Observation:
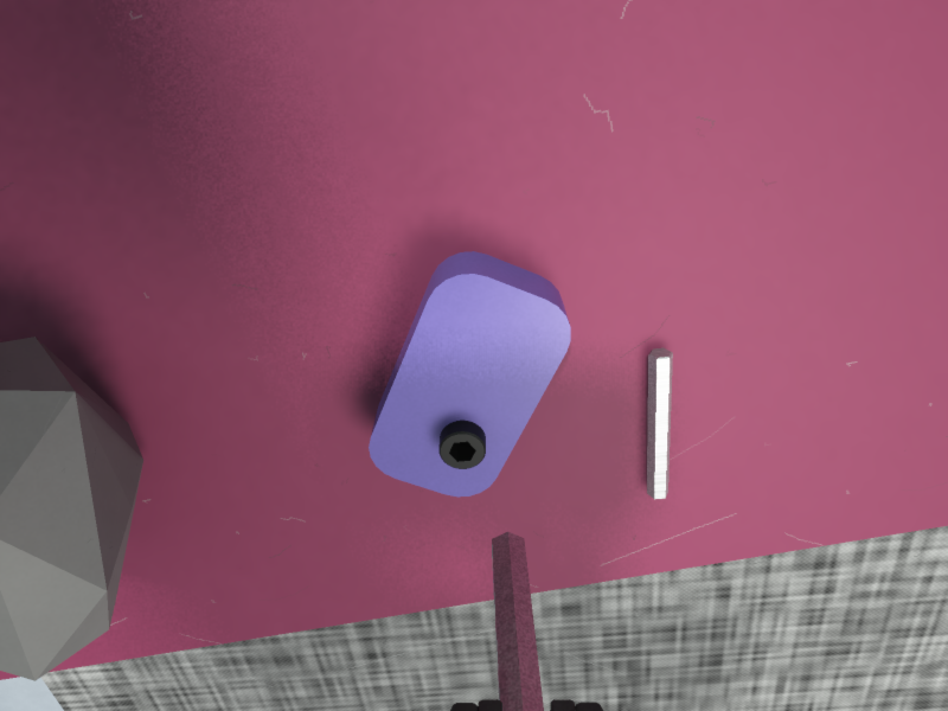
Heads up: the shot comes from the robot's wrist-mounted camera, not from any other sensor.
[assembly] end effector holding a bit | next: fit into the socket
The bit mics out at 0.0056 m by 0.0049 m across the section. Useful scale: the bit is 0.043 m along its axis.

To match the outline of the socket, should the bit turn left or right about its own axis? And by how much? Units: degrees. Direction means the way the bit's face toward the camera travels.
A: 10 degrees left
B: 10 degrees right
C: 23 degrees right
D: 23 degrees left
C
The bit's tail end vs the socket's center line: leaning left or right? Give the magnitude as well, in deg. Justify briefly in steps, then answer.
Tip at [507, 544]
20 mm back along its center line: [517, 663]
If it were straight, that would be at [515, 666]
The difference has a component of 2.0 px right
At about 8.14 px/mm, that's 2.0 / 8.14 = 0.2 mm
Its tail end leans asin(0.2 / 20) = 1° that way, so its tip points left
Answer: Right, 1 degree
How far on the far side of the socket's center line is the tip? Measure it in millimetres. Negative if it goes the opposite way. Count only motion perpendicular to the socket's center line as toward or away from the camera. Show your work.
Tip at [507, 544], socket at [462, 451]
Gap along the axis ≈ 42.4 mm
Pushed straight in, it lands at [498, 392]
Its miss has a component of 58.5 px to the near side
Scale that way ≈ 3.78 px/mm
Offset = 58.5 / 3.78 = 15.5 mm
Answer: -15.5
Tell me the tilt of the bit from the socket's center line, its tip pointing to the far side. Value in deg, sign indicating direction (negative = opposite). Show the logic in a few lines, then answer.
If it were straight, the bit would be seen about 46° from end-on
It's seen about 44° from end-on
Its tail end leans 46 - 44 = 2° to the near side, so its tip points to the far side
Answer: 2
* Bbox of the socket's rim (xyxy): [449, 441, 475, 461]
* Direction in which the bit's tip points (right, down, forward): [-0.01, -0.44, 0.90]
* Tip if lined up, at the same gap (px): [457, 613]
